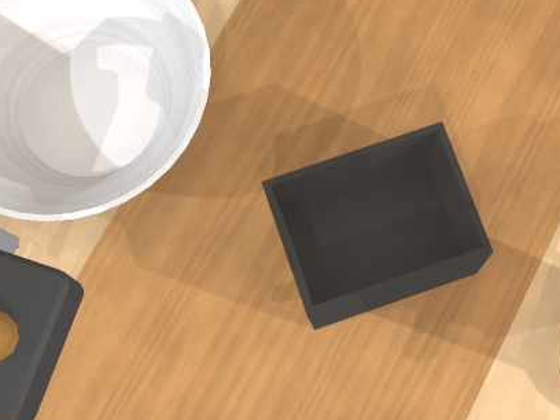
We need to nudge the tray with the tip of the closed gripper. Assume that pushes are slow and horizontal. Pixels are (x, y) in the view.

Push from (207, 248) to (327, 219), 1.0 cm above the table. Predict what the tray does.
It slides, and turns clockwise by about 20° (seen from above).

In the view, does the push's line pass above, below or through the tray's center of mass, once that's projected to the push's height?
Above it

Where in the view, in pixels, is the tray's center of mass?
(375, 232)

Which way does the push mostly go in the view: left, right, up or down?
right
